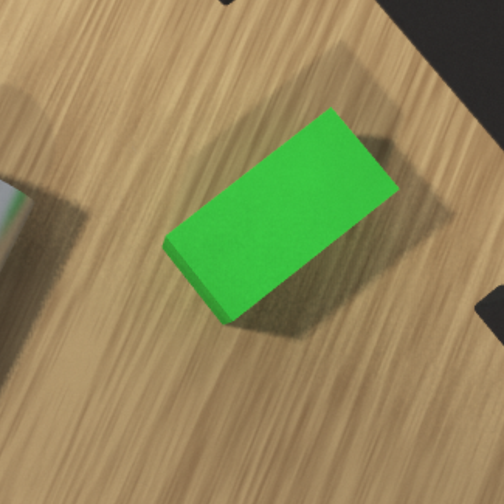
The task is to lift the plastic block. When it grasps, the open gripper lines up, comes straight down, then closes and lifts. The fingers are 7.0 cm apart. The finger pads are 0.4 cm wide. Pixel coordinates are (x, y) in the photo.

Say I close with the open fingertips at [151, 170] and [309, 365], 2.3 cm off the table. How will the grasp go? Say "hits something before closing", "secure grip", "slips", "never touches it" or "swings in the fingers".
secure grip
